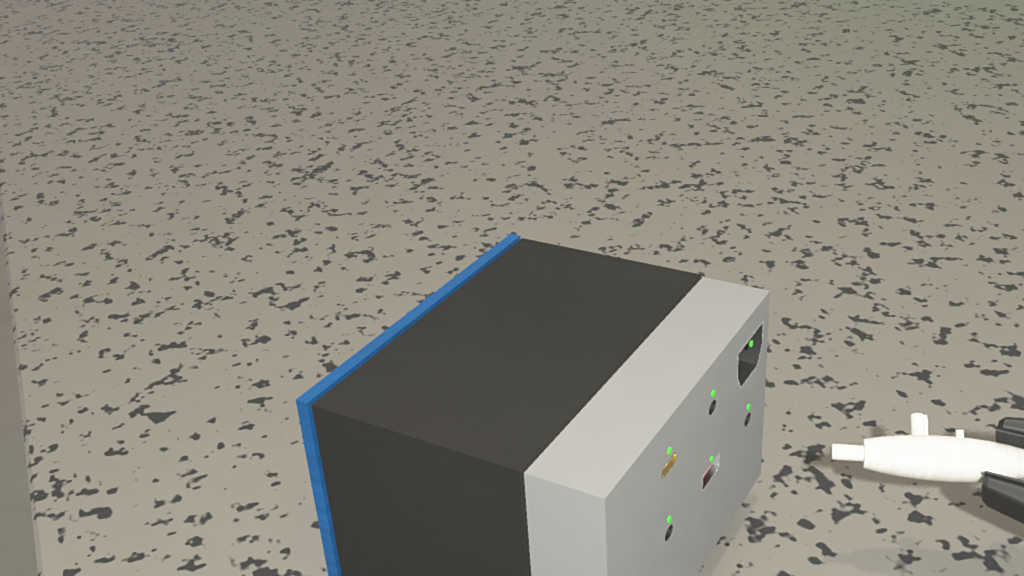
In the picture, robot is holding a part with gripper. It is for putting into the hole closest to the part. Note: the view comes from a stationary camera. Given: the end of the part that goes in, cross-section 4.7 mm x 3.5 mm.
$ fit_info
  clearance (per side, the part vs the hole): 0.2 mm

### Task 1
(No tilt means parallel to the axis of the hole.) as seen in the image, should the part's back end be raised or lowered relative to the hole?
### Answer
it should be lowered.
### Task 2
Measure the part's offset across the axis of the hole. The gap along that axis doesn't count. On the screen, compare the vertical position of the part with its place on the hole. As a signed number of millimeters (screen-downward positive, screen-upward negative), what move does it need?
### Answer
-2.8 mm
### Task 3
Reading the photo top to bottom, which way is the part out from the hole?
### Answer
Toward the bottom
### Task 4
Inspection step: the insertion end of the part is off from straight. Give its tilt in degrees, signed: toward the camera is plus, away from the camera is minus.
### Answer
17°
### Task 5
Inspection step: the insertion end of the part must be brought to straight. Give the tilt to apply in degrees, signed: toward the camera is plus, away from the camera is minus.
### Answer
-17°
